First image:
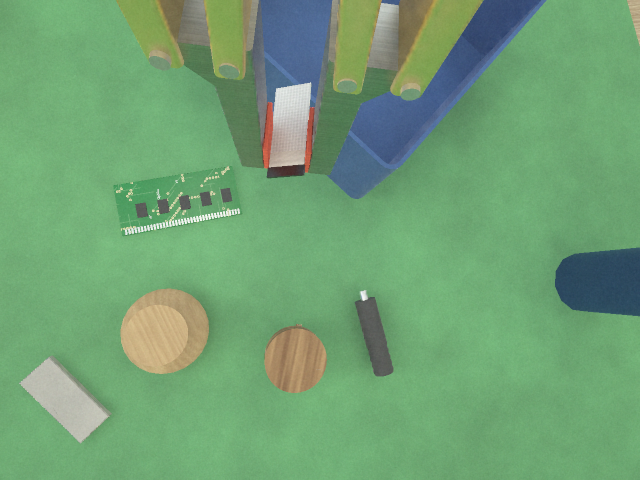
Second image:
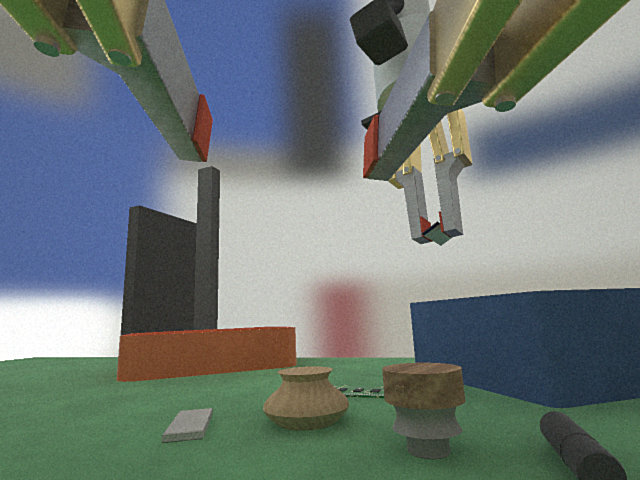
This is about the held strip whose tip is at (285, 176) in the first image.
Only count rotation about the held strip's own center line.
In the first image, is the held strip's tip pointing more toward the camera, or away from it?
Toward
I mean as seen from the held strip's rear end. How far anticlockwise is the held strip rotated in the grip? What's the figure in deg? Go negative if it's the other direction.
-25.0
